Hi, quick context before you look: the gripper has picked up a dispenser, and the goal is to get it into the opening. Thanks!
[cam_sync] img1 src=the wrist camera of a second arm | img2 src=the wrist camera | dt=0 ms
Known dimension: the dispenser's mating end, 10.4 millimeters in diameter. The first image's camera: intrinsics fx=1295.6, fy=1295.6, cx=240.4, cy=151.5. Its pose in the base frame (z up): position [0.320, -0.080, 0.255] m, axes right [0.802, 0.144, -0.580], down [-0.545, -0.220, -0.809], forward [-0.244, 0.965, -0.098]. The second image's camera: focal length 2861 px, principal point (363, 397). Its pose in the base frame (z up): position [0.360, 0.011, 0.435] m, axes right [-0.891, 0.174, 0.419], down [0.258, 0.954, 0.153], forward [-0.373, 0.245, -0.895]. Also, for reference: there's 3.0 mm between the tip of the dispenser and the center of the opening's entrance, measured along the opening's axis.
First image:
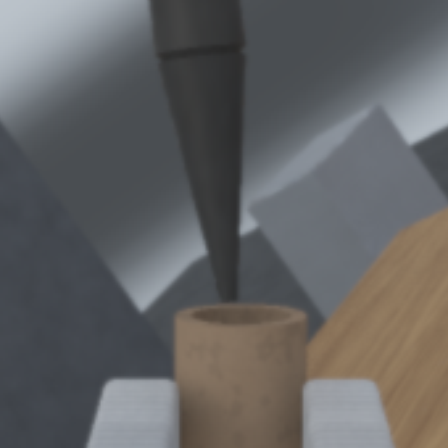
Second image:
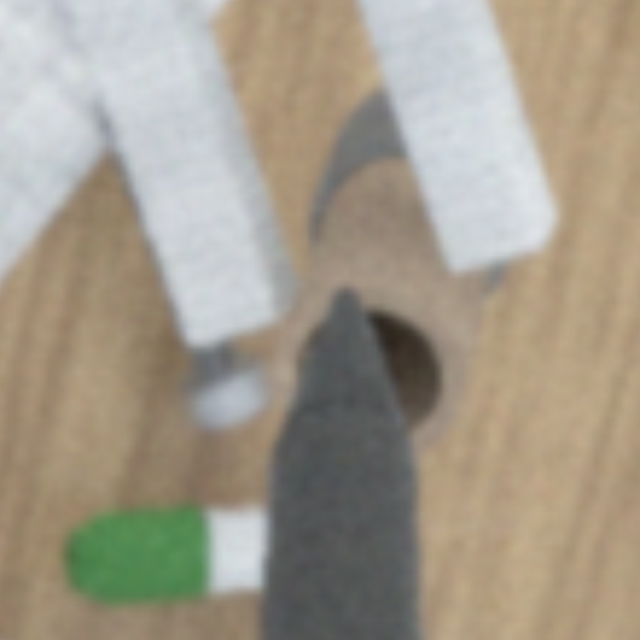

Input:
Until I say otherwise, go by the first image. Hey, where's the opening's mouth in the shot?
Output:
(240, 315)
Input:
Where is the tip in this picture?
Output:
(229, 301)
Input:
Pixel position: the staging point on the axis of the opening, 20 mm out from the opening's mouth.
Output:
(240, 150)
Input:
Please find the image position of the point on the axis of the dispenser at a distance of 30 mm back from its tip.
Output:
(199, 42)
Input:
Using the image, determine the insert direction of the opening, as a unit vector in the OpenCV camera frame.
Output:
[0.00, 1.00, 0.05]
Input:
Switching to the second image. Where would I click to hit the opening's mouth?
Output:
(369, 376)
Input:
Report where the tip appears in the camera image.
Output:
(345, 297)
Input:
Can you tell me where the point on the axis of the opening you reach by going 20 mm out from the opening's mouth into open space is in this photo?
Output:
(336, 489)
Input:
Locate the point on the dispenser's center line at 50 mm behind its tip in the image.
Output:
(341, 622)
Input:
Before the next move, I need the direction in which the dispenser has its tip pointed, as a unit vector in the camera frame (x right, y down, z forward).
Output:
[0.00, -0.45, 0.89]
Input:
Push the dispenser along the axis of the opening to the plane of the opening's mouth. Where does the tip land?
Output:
(350, 282)
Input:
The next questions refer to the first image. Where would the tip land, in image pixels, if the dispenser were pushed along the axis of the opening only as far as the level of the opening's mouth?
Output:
(229, 327)
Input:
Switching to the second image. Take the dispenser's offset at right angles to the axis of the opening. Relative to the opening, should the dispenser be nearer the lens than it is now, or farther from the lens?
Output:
Farther
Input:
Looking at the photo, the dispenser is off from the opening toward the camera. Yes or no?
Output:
Yes
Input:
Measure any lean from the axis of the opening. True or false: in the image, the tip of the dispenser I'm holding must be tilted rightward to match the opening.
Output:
True
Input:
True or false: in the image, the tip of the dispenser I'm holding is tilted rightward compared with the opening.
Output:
False
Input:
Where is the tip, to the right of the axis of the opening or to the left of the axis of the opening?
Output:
left
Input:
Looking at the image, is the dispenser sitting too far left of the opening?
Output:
Yes
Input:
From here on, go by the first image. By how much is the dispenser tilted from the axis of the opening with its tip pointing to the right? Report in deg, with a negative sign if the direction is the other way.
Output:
6
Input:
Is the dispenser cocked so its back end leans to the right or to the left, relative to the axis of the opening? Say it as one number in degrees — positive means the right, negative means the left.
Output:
-6
